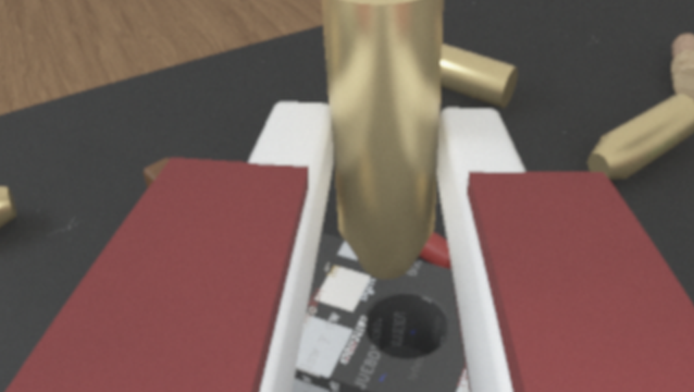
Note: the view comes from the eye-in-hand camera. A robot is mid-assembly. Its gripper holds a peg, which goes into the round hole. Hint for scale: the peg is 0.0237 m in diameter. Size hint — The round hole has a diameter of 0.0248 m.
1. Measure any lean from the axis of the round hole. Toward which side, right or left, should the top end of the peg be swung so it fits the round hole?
right
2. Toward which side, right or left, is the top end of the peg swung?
left
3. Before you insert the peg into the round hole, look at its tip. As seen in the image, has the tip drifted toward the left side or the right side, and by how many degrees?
The right side, 3 degrees
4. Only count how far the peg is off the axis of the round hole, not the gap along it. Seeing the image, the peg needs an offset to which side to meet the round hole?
The right
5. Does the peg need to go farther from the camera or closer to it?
Farther from the camera, by 2 mm.
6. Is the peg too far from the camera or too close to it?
Too close to the camera, by 2 mm.
